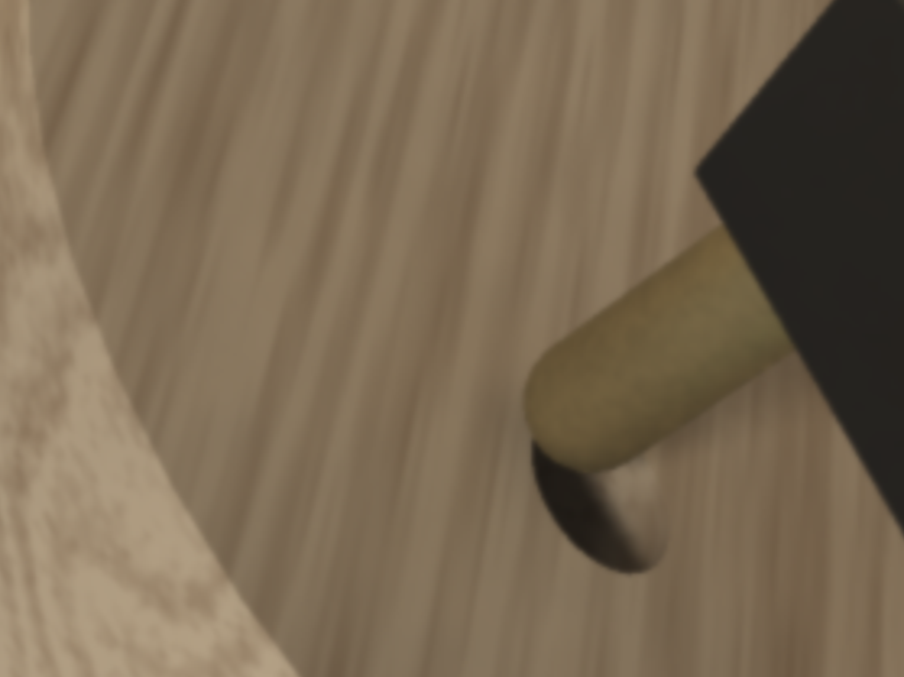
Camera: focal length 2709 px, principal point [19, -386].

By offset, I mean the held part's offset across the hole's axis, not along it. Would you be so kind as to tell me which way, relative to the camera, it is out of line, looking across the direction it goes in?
Toward the camera
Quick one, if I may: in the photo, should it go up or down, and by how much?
Down, 4 mm
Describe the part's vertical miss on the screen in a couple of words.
Too far up
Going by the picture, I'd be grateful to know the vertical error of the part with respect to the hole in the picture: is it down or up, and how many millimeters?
Up, 4 mm
